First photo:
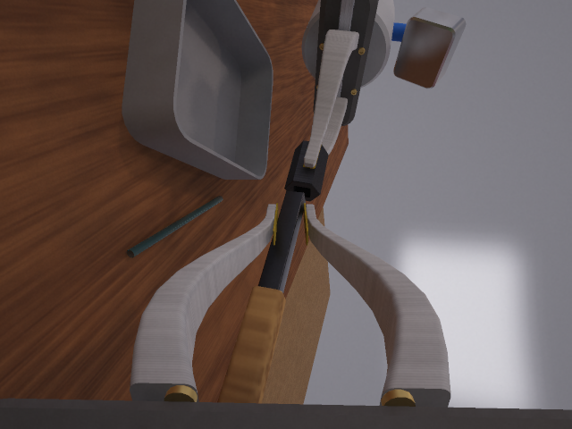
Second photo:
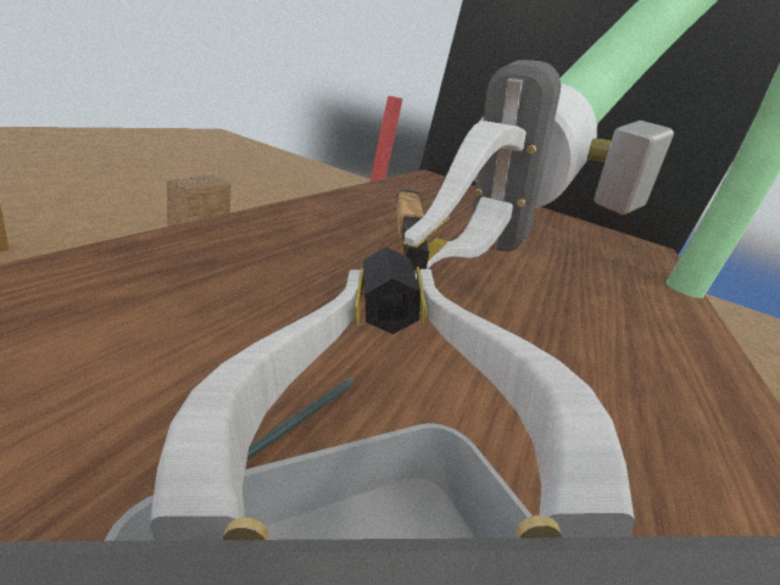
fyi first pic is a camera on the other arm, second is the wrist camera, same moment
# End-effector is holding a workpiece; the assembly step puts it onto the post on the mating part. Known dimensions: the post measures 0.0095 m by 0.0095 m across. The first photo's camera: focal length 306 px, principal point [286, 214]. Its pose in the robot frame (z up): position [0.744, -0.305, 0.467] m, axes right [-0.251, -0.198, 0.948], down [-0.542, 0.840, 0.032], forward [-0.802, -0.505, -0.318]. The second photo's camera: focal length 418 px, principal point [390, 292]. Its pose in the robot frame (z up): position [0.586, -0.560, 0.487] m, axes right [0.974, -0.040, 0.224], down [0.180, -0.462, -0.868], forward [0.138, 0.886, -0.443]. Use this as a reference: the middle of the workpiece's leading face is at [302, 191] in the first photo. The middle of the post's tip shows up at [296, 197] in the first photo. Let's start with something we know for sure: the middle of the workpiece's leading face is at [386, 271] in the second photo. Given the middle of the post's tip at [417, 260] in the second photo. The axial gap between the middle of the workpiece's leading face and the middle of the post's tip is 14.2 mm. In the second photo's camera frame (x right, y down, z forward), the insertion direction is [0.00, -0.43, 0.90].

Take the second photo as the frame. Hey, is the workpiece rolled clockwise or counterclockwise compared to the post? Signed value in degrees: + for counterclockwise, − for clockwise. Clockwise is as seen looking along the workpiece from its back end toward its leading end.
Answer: 7.5
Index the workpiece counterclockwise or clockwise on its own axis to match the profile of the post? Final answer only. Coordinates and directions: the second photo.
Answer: clockwise
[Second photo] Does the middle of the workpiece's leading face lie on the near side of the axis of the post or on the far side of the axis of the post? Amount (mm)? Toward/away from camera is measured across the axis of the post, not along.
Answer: 1.7 mm to the near side
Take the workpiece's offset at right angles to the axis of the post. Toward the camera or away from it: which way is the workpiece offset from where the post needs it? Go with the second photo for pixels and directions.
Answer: Toward
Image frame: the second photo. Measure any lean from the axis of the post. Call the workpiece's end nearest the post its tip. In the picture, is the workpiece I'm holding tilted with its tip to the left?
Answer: Yes
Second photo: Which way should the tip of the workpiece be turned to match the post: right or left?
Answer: Right
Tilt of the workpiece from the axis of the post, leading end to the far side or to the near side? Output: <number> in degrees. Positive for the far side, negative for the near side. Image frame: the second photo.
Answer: -0.8
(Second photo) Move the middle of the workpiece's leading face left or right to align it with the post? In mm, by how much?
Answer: 13.0 mm right
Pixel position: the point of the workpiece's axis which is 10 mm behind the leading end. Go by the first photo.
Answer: [305, 178]
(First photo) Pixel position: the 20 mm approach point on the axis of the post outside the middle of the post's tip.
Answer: [303, 169]
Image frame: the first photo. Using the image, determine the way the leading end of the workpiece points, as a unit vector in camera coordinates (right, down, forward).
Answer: [-0.22, 0.85, -0.47]
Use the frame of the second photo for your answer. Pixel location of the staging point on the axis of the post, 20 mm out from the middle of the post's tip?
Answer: [420, 278]
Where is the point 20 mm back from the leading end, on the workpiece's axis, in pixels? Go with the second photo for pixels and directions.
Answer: [390, 293]
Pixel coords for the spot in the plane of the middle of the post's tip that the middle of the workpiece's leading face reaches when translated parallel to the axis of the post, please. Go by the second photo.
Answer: [386, 258]
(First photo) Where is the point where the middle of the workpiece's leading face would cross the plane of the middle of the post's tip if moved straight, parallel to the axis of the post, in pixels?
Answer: [296, 211]
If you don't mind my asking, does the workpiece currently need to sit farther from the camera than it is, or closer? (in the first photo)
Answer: closer
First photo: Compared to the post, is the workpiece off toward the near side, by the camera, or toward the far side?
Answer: Toward the far side, 12.9 mm.
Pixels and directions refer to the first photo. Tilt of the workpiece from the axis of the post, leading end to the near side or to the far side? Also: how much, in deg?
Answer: 4.0° to the far side
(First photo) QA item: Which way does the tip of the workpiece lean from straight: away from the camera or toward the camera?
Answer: The tip leans 4.0° away from the camera.
